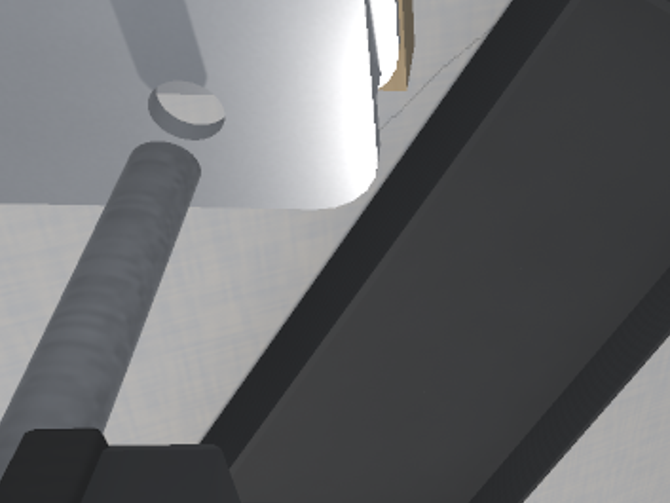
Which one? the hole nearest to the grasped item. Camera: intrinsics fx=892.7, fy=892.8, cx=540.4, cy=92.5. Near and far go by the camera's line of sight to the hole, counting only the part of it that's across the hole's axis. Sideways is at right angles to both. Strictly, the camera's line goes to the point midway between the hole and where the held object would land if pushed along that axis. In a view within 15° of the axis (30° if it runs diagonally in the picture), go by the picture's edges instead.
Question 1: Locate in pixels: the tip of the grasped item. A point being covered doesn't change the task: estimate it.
(167, 162)
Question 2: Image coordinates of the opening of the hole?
(186, 111)
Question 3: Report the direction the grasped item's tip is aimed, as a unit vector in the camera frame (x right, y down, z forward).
[-0.05, -0.60, 0.80]
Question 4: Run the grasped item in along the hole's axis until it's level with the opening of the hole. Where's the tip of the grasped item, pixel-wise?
(188, 117)
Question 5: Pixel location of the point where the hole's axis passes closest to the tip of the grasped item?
(164, 155)
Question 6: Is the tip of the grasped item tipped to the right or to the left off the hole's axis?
left
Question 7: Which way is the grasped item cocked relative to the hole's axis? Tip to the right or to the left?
left
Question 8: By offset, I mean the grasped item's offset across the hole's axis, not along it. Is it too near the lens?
No
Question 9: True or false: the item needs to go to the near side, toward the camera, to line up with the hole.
True
